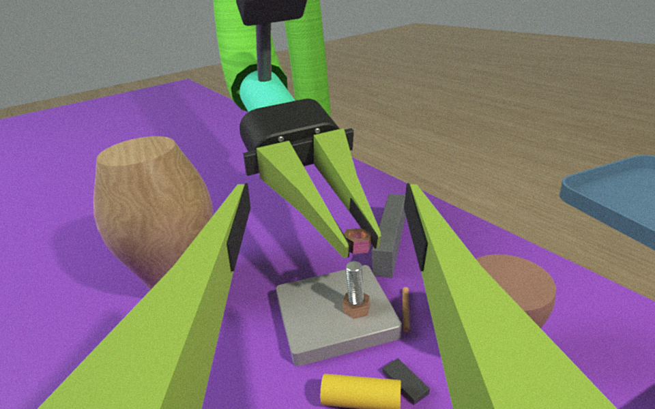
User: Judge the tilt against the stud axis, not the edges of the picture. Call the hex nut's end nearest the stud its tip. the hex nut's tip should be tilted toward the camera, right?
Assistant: no

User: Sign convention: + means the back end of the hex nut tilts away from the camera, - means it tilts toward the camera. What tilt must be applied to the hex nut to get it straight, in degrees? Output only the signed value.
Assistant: -6

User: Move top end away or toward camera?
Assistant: toward

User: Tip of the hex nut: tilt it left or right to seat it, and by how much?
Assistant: Right by 6°

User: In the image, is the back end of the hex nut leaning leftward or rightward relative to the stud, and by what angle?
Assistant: Rightward, 6°

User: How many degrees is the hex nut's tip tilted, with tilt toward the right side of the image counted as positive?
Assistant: -6°

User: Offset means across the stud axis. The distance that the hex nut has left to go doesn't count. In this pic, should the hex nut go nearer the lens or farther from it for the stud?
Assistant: Nearer

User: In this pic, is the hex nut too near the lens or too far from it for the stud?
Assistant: Too far

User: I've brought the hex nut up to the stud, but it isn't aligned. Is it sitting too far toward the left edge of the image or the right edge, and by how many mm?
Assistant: The right edge, 2.8 mm
